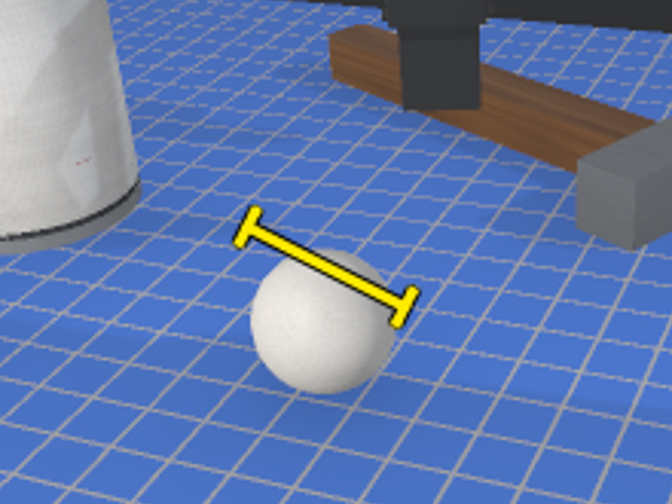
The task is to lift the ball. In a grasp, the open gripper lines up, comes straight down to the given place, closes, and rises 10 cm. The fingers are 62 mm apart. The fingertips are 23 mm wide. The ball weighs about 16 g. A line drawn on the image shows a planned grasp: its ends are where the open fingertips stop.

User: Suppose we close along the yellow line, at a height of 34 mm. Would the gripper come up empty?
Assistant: Yes.
